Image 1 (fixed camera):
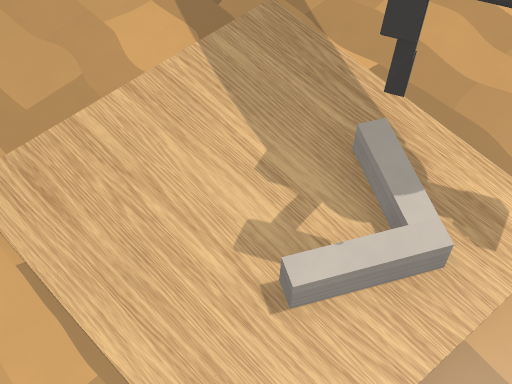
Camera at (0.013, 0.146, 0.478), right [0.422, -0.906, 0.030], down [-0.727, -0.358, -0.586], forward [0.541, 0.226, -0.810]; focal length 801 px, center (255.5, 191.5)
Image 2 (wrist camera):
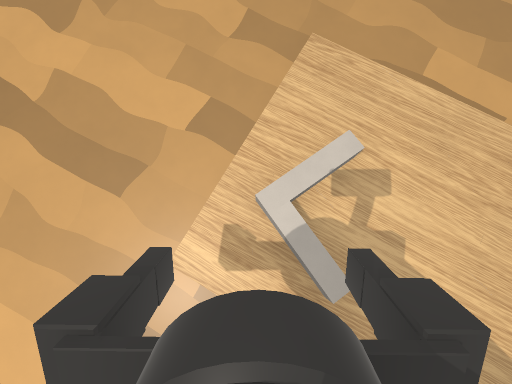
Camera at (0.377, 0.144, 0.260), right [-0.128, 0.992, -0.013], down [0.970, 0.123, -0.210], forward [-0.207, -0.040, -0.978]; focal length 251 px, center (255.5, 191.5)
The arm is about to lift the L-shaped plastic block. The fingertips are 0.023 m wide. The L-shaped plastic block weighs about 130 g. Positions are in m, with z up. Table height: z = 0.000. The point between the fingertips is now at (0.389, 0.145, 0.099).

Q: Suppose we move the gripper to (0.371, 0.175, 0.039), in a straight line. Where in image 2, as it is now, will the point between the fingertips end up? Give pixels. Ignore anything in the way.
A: (296, 243)

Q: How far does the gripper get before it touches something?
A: All the way
